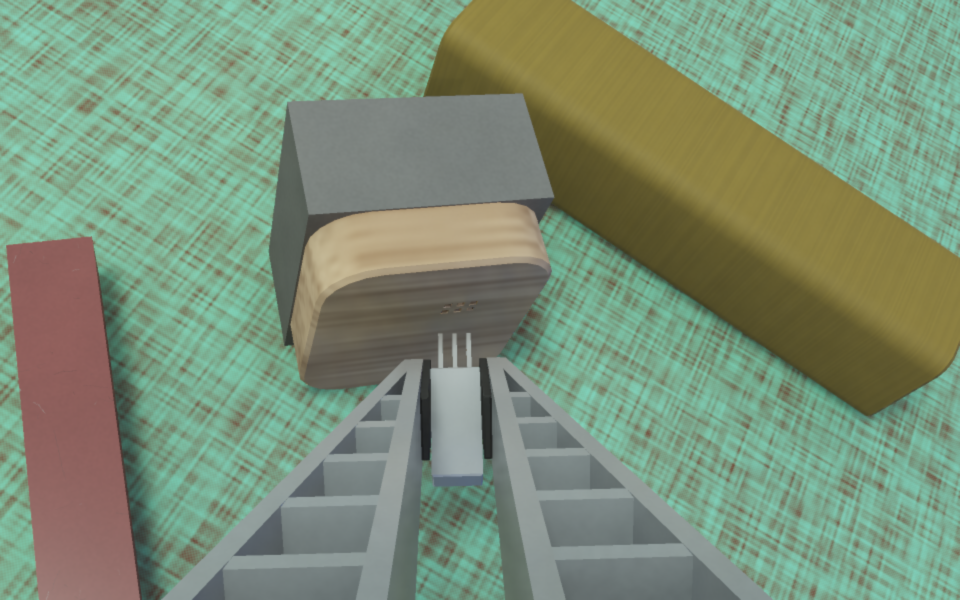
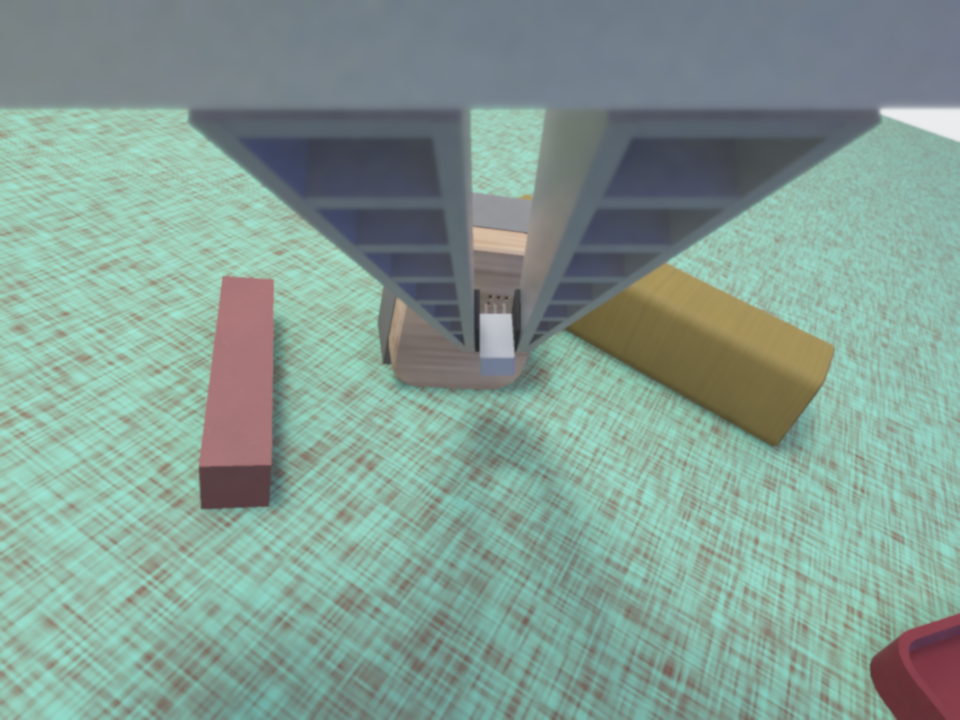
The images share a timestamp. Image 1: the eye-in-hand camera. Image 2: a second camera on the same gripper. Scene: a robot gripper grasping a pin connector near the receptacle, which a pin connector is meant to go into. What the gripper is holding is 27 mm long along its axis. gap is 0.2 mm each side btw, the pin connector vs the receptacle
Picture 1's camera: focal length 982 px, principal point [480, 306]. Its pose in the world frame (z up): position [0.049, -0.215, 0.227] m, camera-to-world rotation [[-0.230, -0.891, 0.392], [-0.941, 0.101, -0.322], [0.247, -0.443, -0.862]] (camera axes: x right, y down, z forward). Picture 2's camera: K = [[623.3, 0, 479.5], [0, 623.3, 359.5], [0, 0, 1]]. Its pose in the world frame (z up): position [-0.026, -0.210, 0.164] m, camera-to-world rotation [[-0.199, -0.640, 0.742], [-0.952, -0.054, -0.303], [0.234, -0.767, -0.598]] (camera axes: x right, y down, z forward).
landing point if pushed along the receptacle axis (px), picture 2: [489, 295]
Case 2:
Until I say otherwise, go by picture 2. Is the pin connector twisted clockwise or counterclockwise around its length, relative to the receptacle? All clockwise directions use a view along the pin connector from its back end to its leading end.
counterclockwise
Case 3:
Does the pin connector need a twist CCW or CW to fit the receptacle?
It needs a 13° twist CW.
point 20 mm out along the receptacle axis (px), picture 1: [483, 406]
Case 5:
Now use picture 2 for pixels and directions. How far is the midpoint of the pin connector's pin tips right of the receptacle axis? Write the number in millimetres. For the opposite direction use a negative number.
-2
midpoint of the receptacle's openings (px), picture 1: [459, 307]
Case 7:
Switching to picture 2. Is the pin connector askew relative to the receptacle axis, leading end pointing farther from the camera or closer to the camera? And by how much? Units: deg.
farther, 7°
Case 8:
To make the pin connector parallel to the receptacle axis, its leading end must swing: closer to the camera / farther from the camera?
closer
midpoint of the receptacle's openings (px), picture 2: [497, 301]
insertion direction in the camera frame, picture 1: [-0.23, -0.89, 0.39]
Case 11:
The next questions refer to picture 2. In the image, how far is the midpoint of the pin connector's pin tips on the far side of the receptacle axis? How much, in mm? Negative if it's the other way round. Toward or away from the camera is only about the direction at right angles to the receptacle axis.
-3
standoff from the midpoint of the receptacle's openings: 7 mm
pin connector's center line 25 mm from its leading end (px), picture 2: [496, 361]
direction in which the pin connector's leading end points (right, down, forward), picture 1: [-0.03, -0.89, 0.46]
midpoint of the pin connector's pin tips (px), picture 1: [454, 337]
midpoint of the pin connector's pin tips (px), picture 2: [494, 308]
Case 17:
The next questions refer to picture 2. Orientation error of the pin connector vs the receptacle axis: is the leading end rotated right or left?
right
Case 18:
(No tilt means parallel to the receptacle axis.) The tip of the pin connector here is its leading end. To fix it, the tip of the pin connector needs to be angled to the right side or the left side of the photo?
It needs to be angled to the left side.
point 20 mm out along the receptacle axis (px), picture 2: [513, 343]
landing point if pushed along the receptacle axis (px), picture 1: [446, 304]
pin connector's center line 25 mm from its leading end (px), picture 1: [457, 469]
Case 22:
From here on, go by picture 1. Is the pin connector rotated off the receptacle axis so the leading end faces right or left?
right
